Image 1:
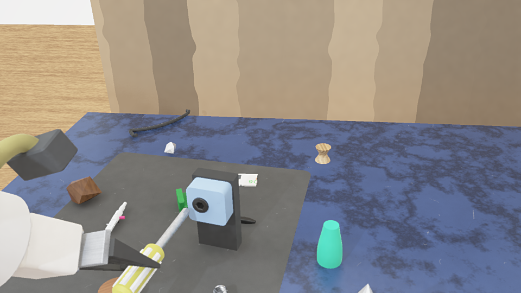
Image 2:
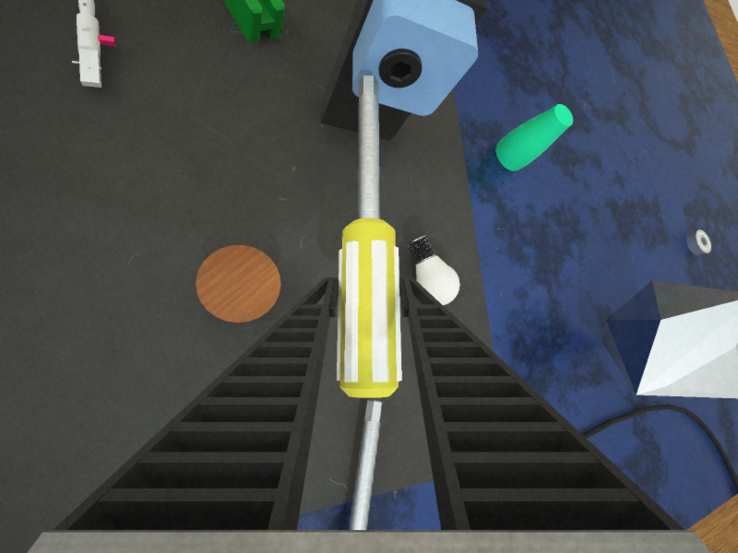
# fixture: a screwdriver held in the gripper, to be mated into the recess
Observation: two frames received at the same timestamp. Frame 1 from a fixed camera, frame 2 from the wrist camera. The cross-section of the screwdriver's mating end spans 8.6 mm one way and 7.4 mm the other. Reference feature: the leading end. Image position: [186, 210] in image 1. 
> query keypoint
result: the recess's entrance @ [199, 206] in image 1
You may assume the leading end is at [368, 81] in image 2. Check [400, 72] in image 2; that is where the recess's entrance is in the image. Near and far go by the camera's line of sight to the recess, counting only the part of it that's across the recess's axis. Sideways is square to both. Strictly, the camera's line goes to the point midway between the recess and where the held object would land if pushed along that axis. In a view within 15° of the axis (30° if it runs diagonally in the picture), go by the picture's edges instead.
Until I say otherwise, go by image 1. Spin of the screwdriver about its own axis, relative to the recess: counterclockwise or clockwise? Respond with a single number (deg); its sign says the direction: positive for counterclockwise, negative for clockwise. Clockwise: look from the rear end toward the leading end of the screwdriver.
22

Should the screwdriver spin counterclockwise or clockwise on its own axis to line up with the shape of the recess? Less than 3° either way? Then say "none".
Clockwise

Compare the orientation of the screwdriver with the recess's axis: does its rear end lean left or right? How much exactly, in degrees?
0°

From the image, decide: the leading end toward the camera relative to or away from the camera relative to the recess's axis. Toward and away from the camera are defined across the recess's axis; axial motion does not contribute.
Away

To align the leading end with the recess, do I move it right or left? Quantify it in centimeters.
Right, 0.84 cm

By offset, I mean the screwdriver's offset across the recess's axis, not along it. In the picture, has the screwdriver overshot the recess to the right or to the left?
It has overshot to the left.
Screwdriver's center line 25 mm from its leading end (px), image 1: [176, 224]
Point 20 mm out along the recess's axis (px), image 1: [191, 216]
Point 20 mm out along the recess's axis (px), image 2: [401, 110]
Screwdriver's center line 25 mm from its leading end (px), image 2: [368, 131]
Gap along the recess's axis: 0.56 cm
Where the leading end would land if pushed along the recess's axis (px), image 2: [368, 70]
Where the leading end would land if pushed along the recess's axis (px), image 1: [189, 207]

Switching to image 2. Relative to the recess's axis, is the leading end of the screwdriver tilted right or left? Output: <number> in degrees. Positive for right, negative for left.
0
